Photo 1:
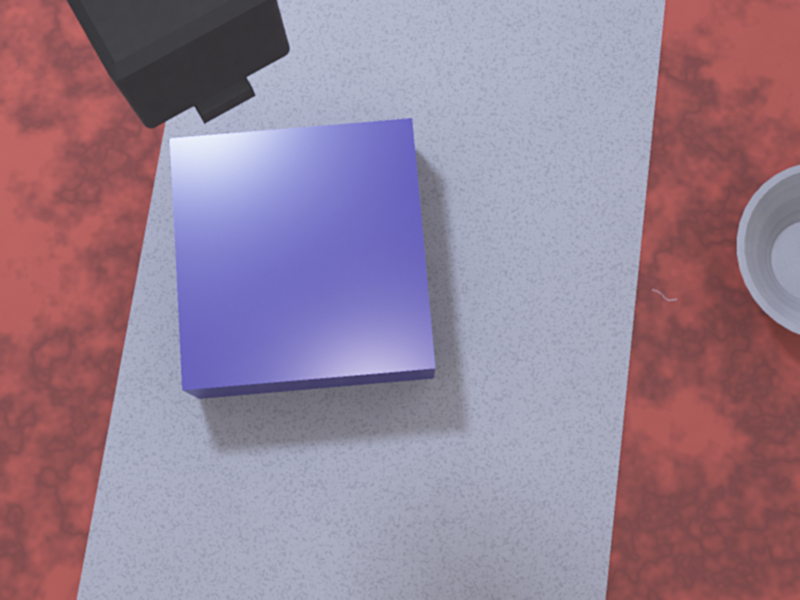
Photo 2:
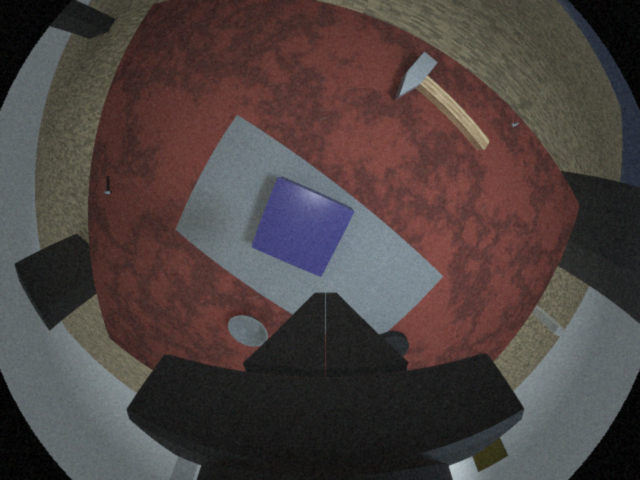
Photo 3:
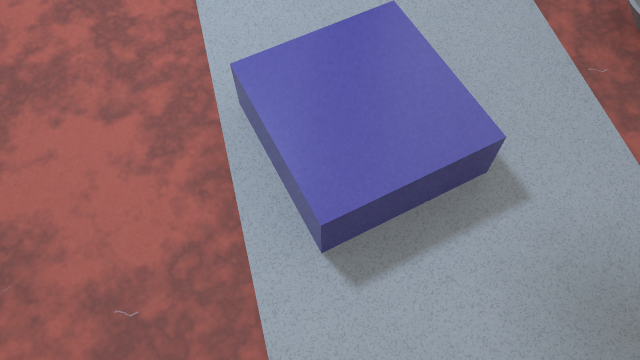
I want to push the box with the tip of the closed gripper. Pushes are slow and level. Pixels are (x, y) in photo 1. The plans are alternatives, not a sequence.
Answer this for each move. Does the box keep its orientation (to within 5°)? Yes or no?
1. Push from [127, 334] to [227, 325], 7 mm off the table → No
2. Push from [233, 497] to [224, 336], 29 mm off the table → No
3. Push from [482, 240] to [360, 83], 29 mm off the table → No
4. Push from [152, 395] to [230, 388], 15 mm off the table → No
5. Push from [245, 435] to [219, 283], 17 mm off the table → No
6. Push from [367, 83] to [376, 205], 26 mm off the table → No
